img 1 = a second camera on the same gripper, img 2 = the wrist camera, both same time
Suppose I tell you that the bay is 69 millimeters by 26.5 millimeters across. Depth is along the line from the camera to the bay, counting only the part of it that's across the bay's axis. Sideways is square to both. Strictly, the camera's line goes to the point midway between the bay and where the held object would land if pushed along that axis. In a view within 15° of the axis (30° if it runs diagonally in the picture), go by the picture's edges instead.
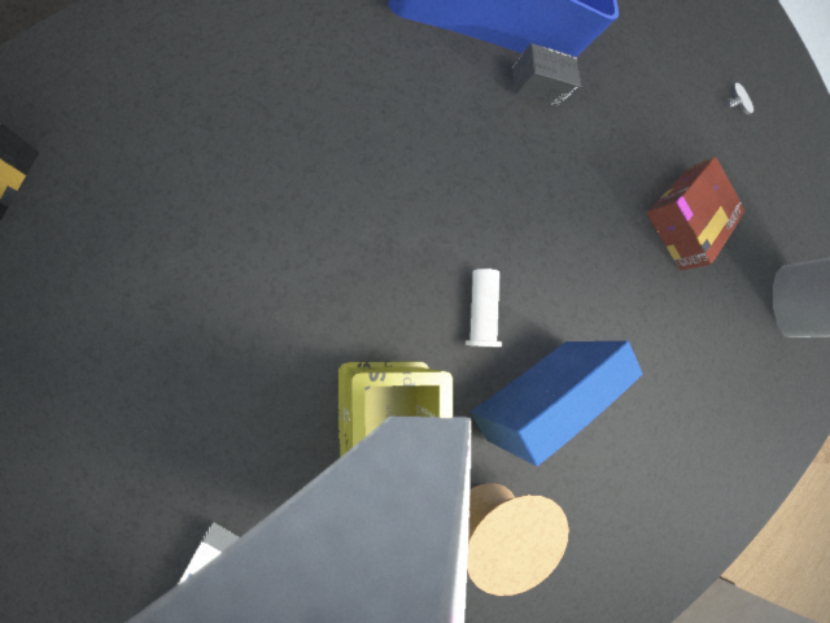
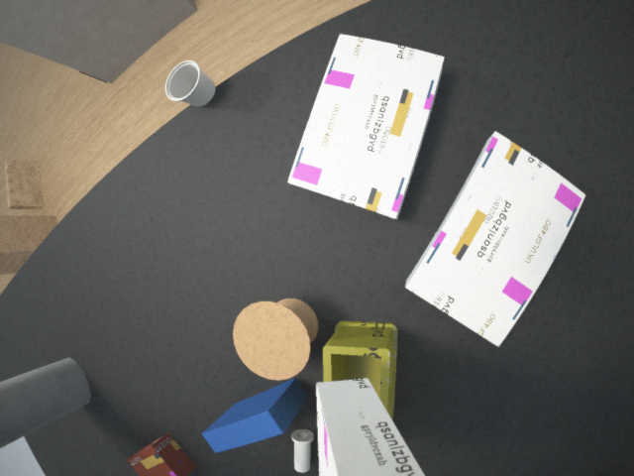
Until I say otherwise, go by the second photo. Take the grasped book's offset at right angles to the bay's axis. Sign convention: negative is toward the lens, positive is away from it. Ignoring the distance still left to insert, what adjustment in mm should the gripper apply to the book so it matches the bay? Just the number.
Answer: 3
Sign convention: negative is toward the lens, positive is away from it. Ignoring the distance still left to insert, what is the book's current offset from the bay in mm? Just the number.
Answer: -3
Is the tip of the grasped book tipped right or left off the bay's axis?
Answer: left
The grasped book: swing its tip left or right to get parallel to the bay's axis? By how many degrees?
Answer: right, 21.1°
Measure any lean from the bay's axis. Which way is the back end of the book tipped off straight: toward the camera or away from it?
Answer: The back end is tipped toward the camera.
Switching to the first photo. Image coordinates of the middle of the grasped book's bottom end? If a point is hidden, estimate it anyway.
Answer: (429, 525)
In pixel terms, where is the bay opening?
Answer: (403, 481)
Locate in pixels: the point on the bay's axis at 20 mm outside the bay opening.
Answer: (417, 500)
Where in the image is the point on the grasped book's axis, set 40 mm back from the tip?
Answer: (407, 602)
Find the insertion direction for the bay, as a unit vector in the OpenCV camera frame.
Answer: [-0.24, 0.07, 0.97]
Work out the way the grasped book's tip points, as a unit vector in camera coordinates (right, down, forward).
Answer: [0.14, 0.07, 0.99]
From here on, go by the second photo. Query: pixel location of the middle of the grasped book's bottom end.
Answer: (342, 439)
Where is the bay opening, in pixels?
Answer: (355, 411)
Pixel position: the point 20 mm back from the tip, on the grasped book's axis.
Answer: (350, 466)
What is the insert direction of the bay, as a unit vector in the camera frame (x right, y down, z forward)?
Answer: [0.28, -0.04, 0.96]
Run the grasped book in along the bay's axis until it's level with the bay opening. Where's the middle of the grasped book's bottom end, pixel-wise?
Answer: (354, 405)
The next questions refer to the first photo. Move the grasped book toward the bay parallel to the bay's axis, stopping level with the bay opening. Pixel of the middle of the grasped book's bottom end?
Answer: (404, 490)
